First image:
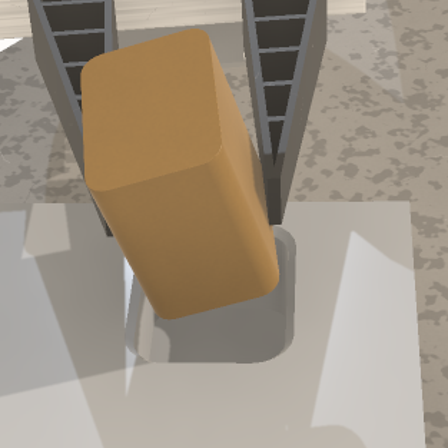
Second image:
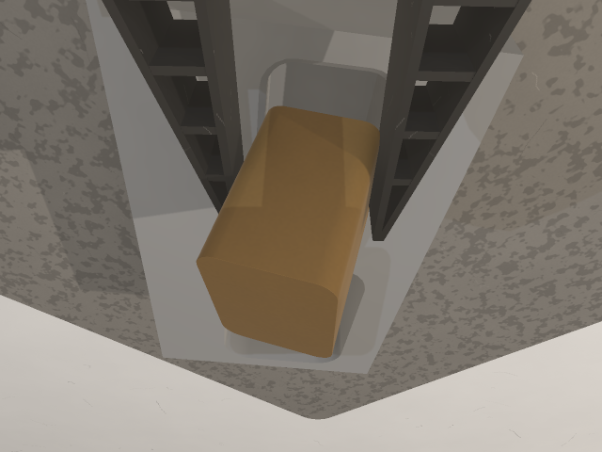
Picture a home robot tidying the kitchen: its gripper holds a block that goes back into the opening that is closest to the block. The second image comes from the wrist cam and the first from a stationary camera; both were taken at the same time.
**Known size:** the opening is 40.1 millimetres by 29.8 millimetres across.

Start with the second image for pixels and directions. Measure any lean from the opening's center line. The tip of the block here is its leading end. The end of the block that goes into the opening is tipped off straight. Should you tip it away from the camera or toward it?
away
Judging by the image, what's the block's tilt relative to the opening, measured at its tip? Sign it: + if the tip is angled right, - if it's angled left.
15°
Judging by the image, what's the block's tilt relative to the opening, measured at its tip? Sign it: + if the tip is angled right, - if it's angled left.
15°
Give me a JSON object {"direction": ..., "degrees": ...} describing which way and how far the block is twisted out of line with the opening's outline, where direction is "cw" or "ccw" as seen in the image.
{"direction": "ccw", "degrees": 6}
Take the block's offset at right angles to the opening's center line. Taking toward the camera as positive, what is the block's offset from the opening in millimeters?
0.9 mm
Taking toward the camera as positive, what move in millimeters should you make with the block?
-0.9 mm
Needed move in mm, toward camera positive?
-0.9 mm
